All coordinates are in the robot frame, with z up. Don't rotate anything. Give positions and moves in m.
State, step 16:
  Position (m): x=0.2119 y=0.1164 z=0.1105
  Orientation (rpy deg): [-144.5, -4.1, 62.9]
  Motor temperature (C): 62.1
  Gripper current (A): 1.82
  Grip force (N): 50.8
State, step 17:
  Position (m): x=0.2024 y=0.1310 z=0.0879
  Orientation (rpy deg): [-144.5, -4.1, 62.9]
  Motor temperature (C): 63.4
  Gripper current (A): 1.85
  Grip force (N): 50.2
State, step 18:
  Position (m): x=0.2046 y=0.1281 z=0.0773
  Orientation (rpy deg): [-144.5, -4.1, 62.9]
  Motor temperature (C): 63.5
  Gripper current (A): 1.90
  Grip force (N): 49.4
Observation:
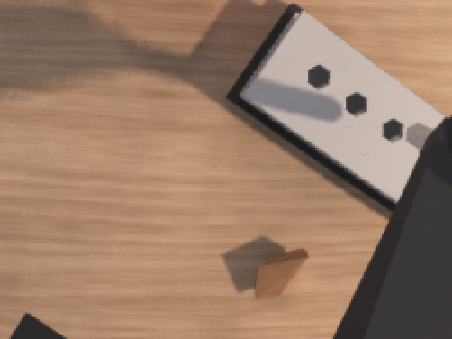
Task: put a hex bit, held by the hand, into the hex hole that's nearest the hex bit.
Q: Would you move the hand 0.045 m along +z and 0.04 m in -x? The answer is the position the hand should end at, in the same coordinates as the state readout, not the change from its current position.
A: x=0.1646 y=0.1281 z=0.1223

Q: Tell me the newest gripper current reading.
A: 1.90 A

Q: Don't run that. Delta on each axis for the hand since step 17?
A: x=0.0022 y=-0.0029 z=-0.0106
